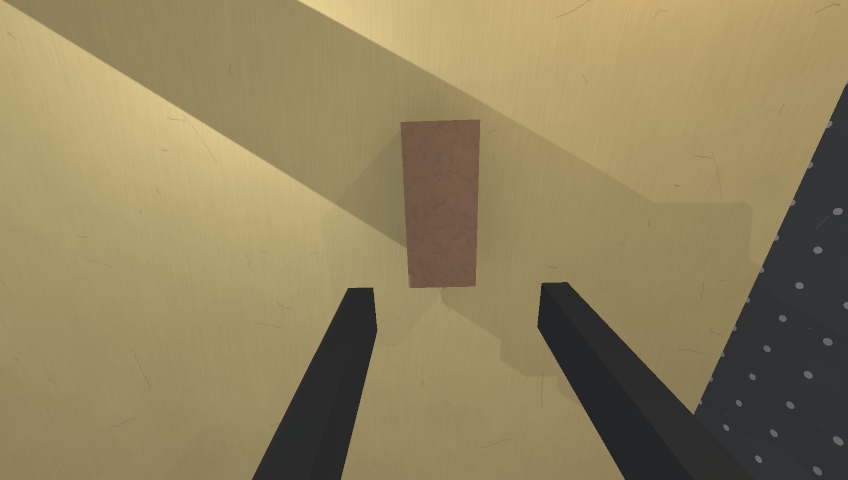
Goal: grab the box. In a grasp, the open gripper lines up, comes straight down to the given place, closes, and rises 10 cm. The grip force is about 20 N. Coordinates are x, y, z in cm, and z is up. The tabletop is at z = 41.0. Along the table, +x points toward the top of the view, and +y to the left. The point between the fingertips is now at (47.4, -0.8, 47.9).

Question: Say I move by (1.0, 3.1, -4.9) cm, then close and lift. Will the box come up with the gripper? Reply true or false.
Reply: false
